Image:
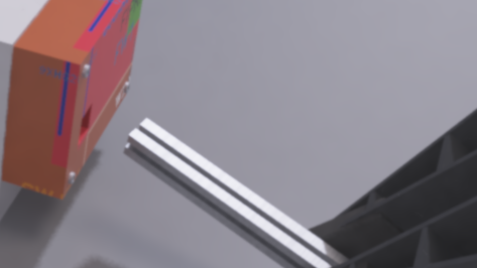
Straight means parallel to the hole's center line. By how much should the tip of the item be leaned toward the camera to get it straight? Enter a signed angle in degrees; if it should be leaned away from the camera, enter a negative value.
5.5°

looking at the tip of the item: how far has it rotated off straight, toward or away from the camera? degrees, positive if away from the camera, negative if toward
+5.5°

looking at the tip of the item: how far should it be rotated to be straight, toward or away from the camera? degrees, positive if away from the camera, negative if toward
-5.5°

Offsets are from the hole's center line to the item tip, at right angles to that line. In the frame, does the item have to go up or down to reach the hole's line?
It has to go down in the frame.

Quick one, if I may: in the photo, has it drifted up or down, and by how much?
Up, 0.9 mm

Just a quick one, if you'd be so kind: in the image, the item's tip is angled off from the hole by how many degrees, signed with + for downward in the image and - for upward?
-18.5°

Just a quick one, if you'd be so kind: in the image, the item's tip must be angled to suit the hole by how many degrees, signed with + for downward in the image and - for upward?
+18.5°

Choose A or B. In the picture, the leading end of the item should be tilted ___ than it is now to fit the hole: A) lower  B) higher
A

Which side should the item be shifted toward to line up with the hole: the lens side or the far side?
the lens side

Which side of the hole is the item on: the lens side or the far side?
the far side

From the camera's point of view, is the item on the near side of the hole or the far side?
The far side.
